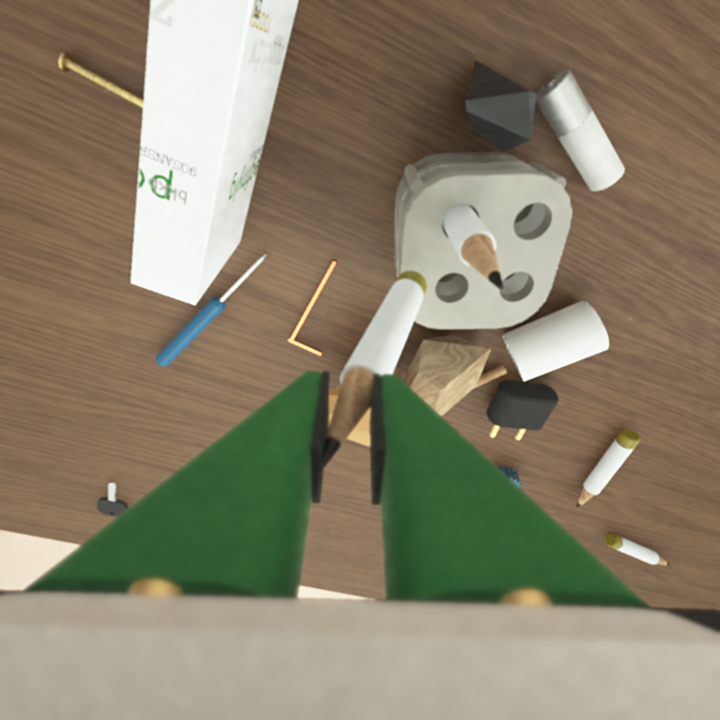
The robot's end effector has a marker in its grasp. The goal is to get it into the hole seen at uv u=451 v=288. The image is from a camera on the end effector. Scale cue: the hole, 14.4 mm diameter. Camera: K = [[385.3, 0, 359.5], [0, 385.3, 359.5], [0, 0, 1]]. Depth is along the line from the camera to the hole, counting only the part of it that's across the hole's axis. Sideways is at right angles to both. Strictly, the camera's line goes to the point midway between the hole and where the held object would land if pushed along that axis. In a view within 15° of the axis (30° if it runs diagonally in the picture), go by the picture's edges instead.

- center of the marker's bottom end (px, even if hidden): (411, 284)
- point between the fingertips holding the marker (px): (350, 398)
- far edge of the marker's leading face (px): (415, 296)
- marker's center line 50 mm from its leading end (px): (377, 354)
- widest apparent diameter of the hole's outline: 35 px
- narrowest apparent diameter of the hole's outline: 29 px
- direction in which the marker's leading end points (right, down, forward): [0.30, -0.56, 0.77]
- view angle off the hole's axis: 29°
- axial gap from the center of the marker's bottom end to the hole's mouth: 13.6 mm
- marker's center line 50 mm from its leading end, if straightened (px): (428, 362)
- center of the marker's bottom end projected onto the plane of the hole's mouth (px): (408, 270)

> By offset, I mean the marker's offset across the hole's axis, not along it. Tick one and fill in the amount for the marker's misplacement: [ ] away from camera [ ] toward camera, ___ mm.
Toward camera, 14.9 mm

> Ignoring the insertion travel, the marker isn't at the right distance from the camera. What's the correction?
Move it farther from the camera.

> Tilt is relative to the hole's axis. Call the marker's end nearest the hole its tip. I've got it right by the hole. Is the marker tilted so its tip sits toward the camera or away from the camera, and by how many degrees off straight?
Tip away from the camera, 8°

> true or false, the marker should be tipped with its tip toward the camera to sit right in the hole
true

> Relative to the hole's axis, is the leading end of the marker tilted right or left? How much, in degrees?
right, 15°

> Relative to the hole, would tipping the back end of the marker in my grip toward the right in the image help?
Yes
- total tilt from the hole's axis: 17°
